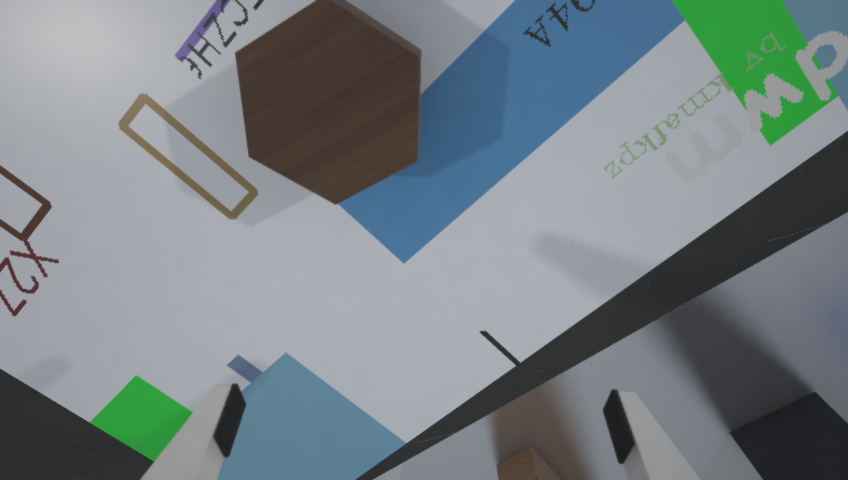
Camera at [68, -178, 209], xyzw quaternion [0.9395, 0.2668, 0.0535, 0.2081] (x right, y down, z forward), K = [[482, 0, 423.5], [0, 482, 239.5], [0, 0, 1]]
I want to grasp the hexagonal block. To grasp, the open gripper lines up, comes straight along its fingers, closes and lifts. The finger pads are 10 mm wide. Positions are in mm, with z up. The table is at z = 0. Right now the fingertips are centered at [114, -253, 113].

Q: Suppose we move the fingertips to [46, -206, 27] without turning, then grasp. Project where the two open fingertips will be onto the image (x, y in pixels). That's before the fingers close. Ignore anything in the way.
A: [201, 53] and [464, 56]

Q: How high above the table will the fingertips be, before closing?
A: 27 mm

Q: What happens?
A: It's held firmly, and lifts cleanly.

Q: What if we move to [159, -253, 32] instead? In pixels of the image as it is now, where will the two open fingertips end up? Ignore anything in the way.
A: [407, 302] and [624, 305]

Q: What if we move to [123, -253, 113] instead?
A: [275, 408] and [634, 413]
